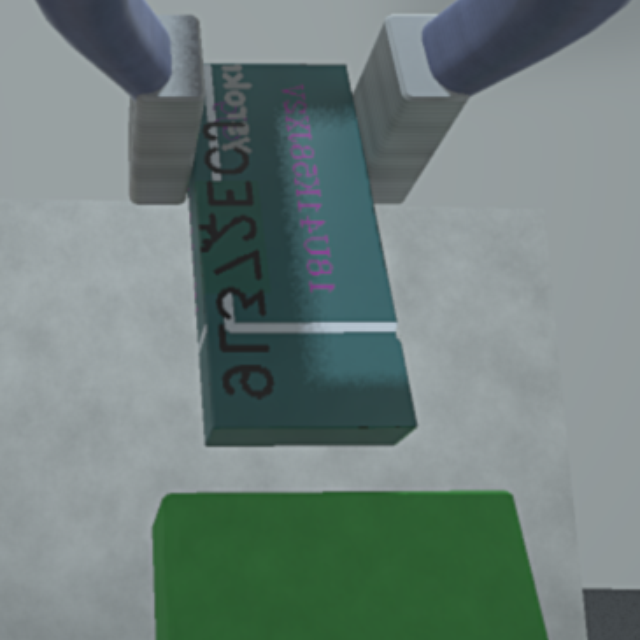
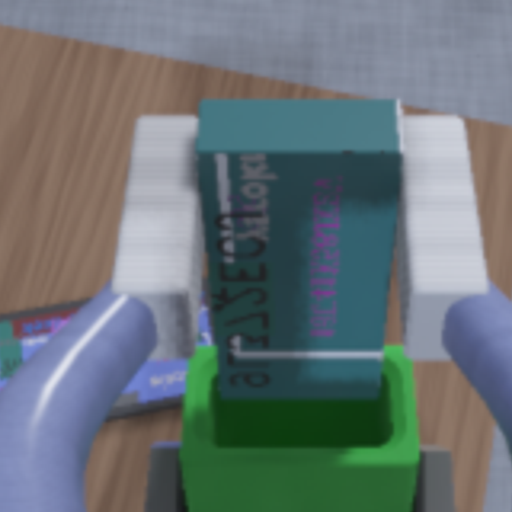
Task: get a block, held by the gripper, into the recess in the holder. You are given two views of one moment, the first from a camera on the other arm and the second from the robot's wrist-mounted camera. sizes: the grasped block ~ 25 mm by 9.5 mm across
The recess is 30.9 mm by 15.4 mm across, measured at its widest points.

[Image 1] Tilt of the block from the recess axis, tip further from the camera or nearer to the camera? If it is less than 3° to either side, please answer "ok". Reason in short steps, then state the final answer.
Tip at (308, 437)
50 mm back along its center line: (265, 107)
If it were straight, that would be at (265, 107)
The difference has a component of 0.0 px further from the camera
At about 3.59 px/mm, that's 0.0 / 3.59 = 0.0 mm
Its back end leans asin(0.0 / 50) = 0° that way
Answer: ok

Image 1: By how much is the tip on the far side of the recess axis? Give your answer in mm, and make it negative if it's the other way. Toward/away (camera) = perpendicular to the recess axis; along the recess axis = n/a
0.0

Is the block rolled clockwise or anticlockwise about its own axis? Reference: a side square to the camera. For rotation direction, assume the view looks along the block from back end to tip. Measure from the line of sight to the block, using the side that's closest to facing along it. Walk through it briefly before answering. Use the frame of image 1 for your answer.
Across its tip, its midline runs from (208, 438) to (407, 437)
Square to the camera, that would run from (208, 444) to (412, 431)
So it's rolled about 14° anticlockwise
Answer: anticlockwise

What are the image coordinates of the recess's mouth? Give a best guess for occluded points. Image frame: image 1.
(317, 509)

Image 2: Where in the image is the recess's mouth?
(299, 401)

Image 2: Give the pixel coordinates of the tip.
(299, 373)

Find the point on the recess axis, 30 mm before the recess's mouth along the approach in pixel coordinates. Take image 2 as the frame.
(299, 291)

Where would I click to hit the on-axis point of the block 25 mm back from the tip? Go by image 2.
(299, 277)

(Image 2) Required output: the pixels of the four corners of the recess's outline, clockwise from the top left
(209, 362), (389, 362), (395, 442), (204, 442)

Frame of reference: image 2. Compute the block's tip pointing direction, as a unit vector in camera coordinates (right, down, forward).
[0.00, 0.67, 0.75]

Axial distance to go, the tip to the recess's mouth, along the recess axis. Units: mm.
8.3 mm

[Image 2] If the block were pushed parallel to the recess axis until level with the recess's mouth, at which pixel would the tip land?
(299, 401)

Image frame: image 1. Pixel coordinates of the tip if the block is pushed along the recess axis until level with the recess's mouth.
(317, 509)
